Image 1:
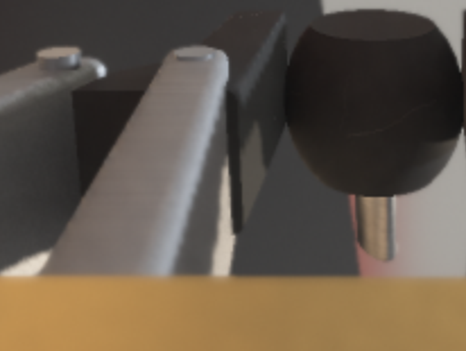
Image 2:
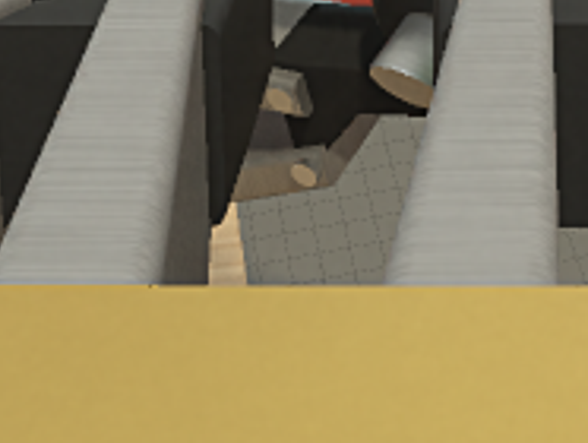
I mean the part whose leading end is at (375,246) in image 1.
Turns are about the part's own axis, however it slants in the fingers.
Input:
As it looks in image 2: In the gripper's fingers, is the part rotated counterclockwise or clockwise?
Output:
clockwise
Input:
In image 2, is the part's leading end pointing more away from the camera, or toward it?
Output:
toward
